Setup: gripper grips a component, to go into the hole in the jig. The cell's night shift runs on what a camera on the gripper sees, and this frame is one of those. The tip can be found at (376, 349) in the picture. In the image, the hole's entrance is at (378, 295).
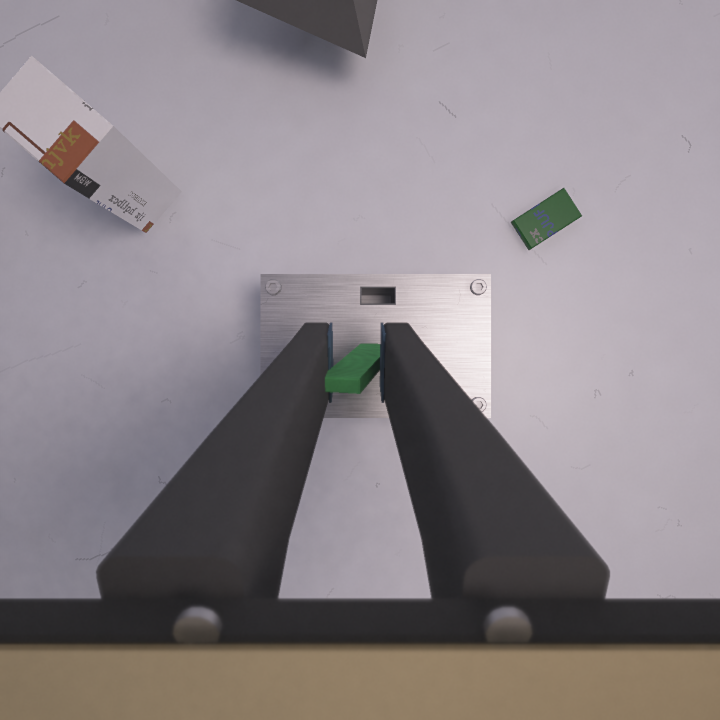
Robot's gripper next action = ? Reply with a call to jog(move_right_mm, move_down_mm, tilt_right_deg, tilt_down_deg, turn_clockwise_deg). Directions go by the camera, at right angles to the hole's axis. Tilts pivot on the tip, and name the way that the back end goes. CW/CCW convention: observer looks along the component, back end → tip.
jog(1.1, -22.5, 16, -15, 0)
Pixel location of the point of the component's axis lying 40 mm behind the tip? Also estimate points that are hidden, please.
(346, 379)
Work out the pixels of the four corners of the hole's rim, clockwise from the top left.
(361, 287), (394, 287), (394, 303), (361, 303)
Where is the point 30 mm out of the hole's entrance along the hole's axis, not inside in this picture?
(381, 284)
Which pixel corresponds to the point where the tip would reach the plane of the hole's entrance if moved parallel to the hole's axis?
(375, 350)
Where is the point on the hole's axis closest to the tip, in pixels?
(379, 292)
